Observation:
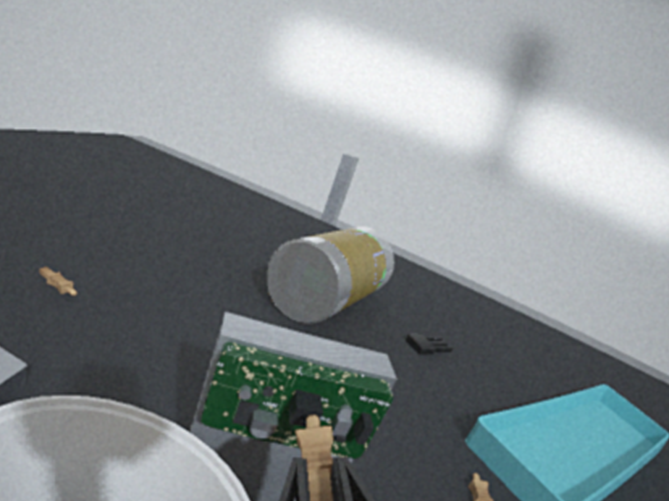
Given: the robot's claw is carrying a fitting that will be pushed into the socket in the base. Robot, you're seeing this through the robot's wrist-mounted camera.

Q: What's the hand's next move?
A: Twist the fitting 26.3 degrees clockwise, as seen from its tail end. Move the fitting 2 mm left and 5 mm farther from the camera. Then slide it straight in.

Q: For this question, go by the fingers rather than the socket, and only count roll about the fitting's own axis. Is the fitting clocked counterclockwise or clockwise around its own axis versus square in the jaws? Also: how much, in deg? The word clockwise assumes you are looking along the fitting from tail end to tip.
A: Can't tell exactly from this view: probably between 6.0 degrees clockwise and 37.0 degrees counterclockwise. I'd look again from closer, or from another side.

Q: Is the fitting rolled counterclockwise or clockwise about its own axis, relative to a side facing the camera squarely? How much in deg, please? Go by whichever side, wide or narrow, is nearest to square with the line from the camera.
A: Can't tell exactly from this view: probably between 9.0 degrees clockwise and 34.0 degrees counterclockwise. A closer look or another angle would help.
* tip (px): (312, 417)
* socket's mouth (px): (306, 418)
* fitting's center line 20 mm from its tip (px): (316, 463)
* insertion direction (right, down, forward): [0.00, -0.30, 0.95]
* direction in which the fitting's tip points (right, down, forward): [0.01, -0.30, 0.96]
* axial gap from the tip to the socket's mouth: 6 mm
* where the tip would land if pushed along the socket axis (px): (311, 406)
